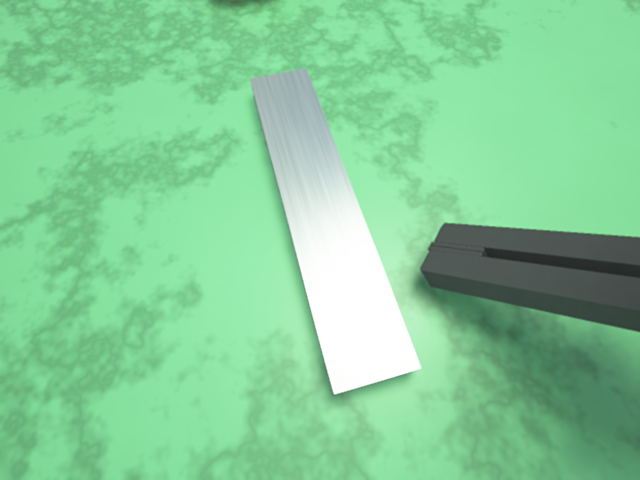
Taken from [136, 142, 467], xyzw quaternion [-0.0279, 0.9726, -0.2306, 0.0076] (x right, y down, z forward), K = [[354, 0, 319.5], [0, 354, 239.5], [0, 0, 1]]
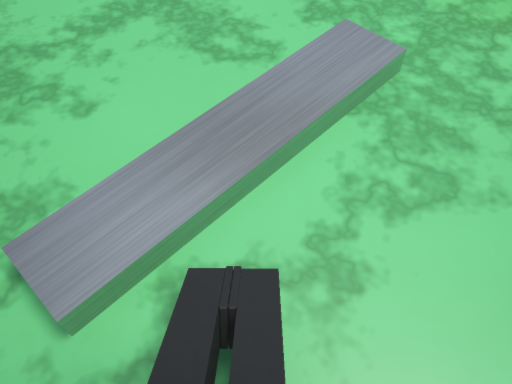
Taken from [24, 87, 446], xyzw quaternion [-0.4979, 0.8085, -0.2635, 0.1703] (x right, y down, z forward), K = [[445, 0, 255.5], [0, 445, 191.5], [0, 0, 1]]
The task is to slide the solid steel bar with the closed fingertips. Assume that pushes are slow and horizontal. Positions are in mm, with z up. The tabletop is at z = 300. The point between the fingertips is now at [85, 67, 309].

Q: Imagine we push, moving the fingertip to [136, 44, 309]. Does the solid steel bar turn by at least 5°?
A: Yes

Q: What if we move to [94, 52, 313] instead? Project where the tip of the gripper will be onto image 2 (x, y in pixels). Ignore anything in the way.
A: [263, 238]

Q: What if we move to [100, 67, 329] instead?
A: [209, 215]
